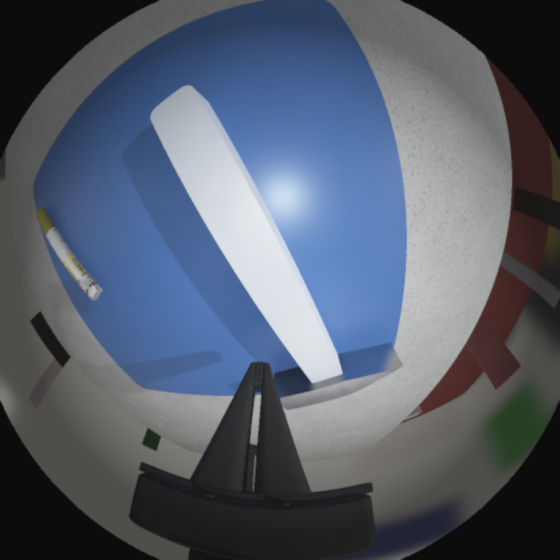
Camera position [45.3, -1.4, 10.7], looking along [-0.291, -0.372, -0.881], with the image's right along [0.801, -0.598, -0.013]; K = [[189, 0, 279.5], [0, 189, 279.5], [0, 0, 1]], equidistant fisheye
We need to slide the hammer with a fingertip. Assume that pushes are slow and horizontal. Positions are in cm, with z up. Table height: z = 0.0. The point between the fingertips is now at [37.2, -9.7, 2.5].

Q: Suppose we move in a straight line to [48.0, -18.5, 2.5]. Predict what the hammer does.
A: It slides along with almost no turn.

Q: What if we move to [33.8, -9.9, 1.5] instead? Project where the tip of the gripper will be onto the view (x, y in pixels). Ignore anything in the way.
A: [232, 370]

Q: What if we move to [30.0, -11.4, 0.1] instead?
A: [221, 375]

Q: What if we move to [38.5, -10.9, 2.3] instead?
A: [284, 365]

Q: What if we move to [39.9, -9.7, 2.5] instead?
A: [291, 353]

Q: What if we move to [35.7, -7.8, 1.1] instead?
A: [231, 344]
